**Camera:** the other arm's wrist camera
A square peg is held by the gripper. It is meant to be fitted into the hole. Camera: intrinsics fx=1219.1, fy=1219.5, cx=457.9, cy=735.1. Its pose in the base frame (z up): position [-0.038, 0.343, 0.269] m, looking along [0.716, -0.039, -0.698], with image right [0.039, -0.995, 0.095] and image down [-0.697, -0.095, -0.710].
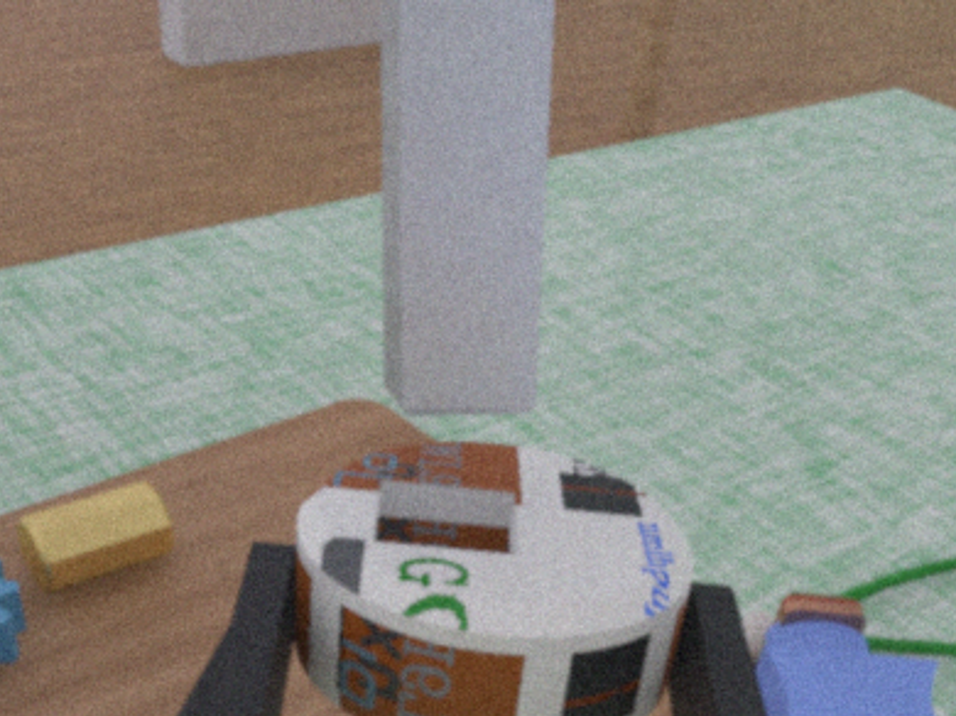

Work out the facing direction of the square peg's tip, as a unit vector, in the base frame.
[-0.32, -0.08, -0.94]

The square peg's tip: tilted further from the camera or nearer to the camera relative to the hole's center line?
nearer

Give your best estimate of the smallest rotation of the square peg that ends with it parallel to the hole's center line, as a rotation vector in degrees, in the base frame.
[5, -10, -1]

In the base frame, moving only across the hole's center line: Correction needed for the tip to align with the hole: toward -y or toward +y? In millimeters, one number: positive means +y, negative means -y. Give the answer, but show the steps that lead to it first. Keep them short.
Move to the right ≈ 0.2 mm, along [-0.01, -1.00, 0.00]
Move further from the camera ≈ -0.2 mm, along [0.99, -0.01, -0.15]
y: 0.2 × -1.0 + -0.2 × -0.01 = -0.2 mm
So: -0.2

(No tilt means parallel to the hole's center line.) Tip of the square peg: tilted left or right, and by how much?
Right by 5°

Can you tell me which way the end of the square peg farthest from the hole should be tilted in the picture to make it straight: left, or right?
Right

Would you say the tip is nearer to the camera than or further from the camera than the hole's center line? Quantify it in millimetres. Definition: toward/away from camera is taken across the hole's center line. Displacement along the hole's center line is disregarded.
0.2 mm further

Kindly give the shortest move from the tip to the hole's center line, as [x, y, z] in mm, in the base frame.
[-0.2, -0.2, 0.0]

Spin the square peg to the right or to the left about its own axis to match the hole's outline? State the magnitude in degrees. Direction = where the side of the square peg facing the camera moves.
10 deg left

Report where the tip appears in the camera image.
(456, 403)

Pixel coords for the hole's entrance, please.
(446, 516)

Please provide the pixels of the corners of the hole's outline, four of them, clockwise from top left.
(380, 480), (514, 492), (518, 555), (372, 541)

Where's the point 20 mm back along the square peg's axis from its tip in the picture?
(460, 199)

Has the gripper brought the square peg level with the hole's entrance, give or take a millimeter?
no

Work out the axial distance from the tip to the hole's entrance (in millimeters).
13.1

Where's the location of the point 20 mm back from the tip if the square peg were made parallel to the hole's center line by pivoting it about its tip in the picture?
(477, 205)

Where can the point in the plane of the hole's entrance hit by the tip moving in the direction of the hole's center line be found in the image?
(445, 515)

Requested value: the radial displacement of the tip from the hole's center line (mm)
0.2
